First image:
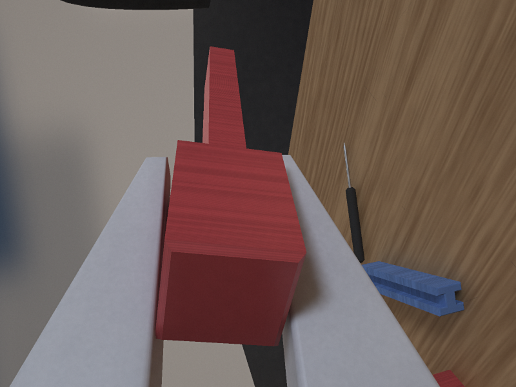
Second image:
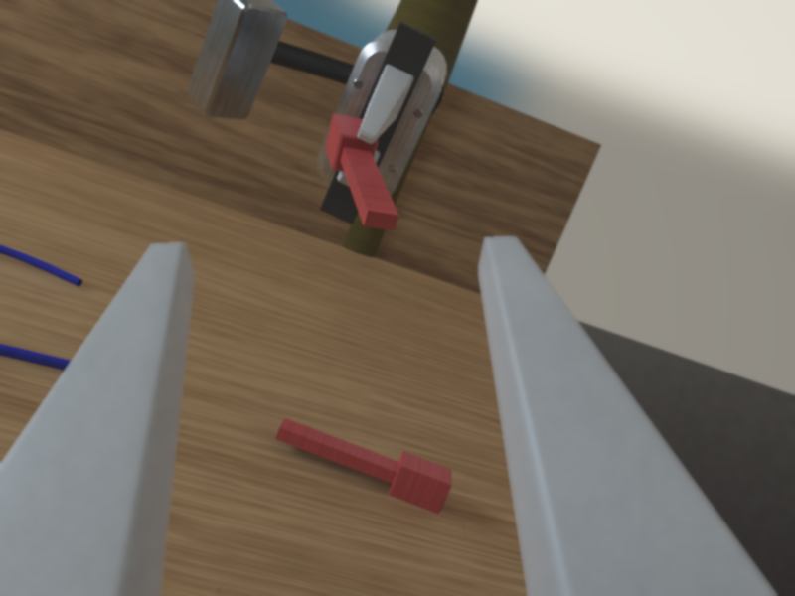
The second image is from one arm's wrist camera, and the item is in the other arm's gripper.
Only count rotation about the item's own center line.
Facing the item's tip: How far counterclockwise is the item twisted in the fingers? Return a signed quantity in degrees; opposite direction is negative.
+9
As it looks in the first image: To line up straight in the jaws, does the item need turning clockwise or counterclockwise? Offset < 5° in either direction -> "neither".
counterclockwise
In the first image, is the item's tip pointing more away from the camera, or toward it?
away
